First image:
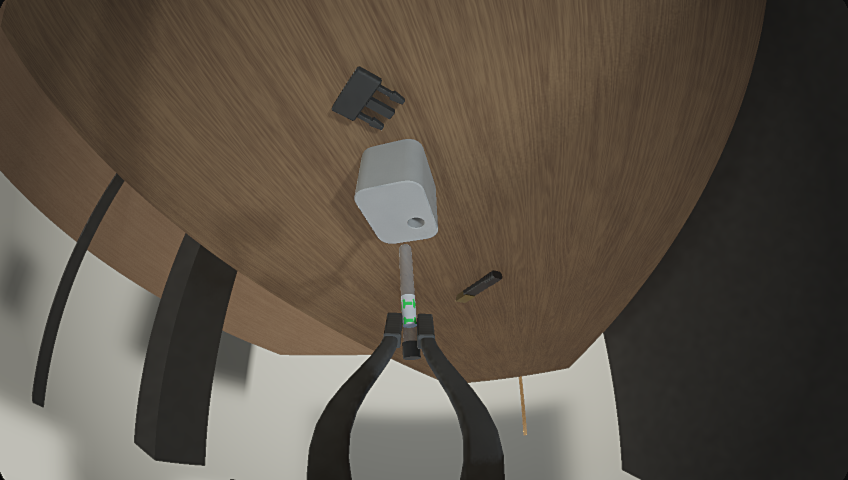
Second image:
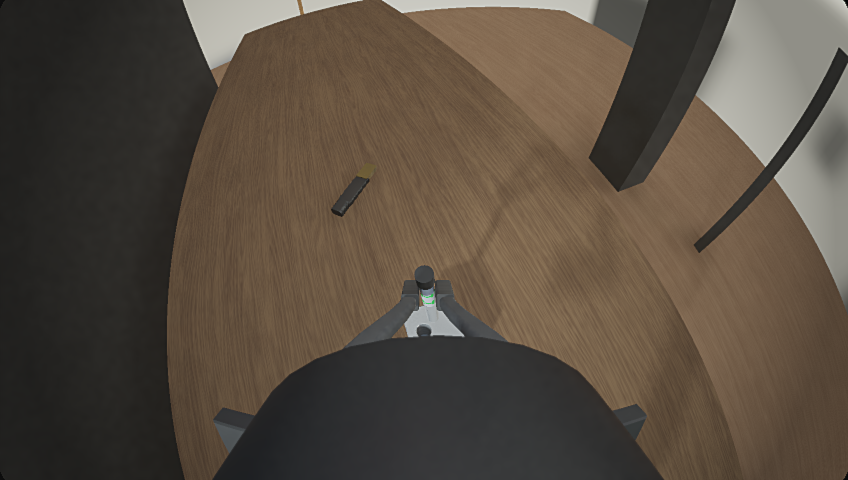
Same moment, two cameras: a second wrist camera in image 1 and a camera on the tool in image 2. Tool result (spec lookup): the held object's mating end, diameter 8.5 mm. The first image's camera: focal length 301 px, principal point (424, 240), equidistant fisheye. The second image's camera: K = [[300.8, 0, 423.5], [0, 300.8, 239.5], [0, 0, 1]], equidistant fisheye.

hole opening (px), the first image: (416, 223)
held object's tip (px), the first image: (405, 245)
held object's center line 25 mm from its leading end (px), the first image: (406, 278)
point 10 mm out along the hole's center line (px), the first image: (416, 235)
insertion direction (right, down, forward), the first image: [-0.02, -0.83, 0.56]
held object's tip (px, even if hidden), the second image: (433, 318)
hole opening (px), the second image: (423, 330)
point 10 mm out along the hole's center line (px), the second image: (423, 327)
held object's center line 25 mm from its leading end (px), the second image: (431, 307)
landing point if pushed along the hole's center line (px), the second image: (433, 323)
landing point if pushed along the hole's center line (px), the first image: (405, 228)
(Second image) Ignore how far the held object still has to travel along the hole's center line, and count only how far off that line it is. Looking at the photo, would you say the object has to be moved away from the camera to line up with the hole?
No
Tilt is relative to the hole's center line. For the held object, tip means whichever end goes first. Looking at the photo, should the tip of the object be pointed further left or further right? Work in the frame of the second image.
It should be pointed further left.
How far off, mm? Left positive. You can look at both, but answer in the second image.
-8 mm
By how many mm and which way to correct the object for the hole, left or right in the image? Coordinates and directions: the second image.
8 mm left
